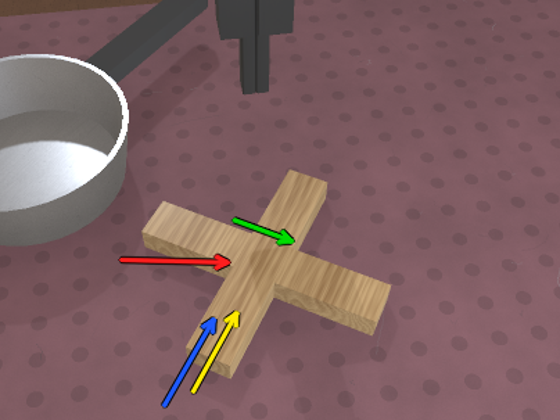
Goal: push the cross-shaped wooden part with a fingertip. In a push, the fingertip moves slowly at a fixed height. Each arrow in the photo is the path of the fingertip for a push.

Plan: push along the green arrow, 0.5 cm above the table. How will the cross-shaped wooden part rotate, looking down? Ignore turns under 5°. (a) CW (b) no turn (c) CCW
a
